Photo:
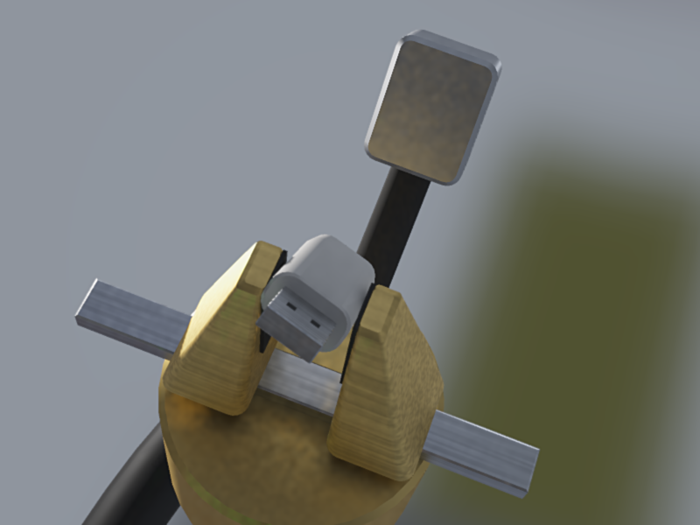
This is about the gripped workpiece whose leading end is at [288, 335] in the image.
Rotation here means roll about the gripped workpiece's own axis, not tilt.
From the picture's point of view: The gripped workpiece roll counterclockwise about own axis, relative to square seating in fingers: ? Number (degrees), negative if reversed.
-17
